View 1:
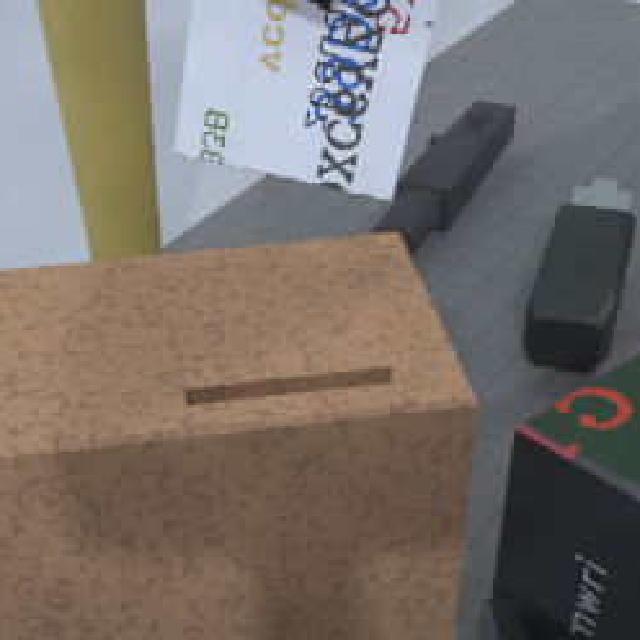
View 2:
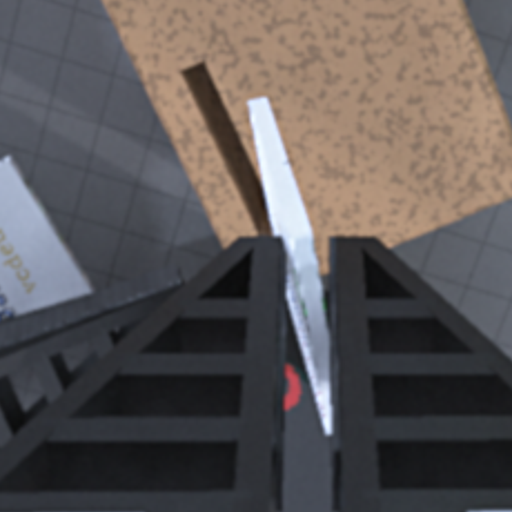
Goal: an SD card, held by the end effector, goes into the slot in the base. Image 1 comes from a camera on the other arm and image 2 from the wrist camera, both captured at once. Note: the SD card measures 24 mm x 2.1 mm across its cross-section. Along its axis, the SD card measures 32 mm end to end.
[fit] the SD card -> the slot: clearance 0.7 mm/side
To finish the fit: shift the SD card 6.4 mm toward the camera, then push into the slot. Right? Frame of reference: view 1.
Not yet. Swing the SD card's back end 12 degrees left and 6 degrees toward the camera, pivoting on its leading end. Twist it 14 degrees counterclockwise, as seen from its back end. Then make that move, and push it straight in.
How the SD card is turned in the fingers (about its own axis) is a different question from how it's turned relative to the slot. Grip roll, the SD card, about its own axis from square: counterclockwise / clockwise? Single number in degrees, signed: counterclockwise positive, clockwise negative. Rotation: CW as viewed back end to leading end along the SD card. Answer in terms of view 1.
9
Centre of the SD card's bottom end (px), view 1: (284, 175)
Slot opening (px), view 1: (290, 385)
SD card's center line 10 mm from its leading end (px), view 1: (301, 77)
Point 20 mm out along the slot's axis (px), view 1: (285, 226)
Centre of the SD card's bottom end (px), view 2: (274, 190)
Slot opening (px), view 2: (232, 151)
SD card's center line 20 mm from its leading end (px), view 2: (300, 277)
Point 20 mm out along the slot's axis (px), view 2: (224, 197)
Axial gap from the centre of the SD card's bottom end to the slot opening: 22.7 mm
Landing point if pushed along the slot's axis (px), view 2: (278, 139)
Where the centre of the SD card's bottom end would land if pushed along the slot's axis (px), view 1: (289, 356)
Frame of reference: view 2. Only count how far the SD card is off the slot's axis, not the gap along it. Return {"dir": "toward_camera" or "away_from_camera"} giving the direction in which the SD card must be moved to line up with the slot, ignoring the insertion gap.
{"dir": "away_from_camera"}
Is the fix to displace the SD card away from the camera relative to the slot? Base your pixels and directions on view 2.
Yes
